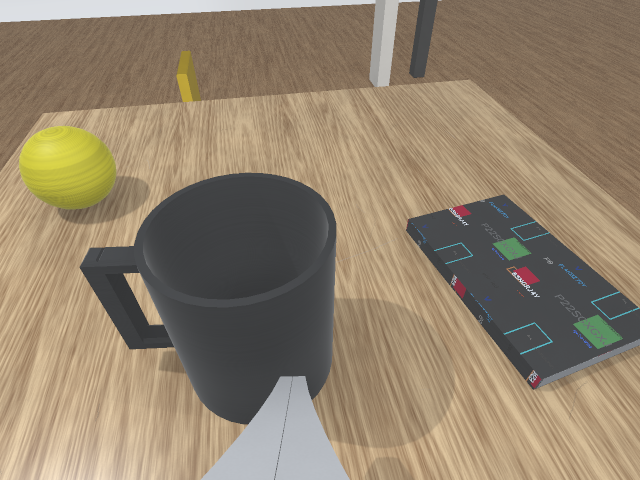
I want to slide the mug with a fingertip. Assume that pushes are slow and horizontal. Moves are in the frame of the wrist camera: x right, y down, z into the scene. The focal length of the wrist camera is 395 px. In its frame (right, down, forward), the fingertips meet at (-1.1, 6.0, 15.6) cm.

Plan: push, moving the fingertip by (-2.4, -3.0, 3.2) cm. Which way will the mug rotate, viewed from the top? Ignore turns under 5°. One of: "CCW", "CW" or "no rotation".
no rotation

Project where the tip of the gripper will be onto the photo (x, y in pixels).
(247, 304)
